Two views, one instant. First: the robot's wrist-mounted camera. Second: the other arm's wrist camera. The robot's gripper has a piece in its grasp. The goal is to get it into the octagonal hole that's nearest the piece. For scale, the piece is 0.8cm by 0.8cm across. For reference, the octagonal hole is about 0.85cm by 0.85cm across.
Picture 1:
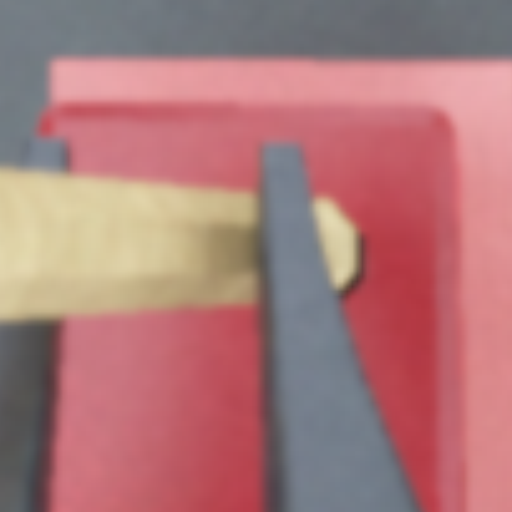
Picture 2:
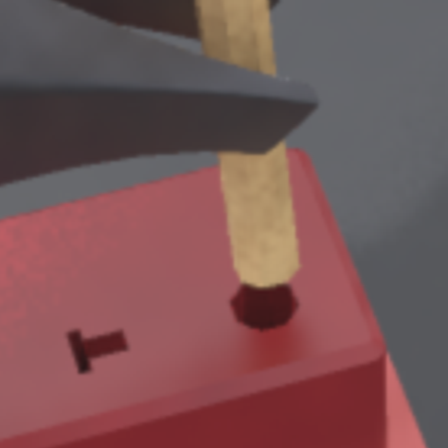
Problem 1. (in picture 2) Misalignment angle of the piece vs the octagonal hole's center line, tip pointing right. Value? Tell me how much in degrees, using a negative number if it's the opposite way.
2
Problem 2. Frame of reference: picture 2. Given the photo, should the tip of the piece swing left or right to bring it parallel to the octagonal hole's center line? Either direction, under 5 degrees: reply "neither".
neither
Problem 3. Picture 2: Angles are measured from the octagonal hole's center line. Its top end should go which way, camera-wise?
Toward the camera.
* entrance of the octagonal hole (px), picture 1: (318, 257)
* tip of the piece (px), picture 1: (310, 248)
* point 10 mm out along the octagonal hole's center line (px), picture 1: (307, 259)
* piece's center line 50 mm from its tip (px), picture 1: (47, 244)
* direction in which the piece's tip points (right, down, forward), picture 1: [0.40, 0.23, 0.89]
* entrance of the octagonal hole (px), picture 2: (264, 303)
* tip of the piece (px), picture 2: (267, 266)
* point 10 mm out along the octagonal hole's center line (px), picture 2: (259, 256)
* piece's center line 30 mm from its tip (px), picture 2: (241, 74)
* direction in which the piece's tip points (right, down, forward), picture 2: [0.04, 0.67, 0.74]
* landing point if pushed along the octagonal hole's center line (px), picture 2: (270, 302)
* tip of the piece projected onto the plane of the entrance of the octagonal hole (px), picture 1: (318, 247)
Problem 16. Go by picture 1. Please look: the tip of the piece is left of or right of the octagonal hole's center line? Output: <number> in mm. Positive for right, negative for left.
0.0
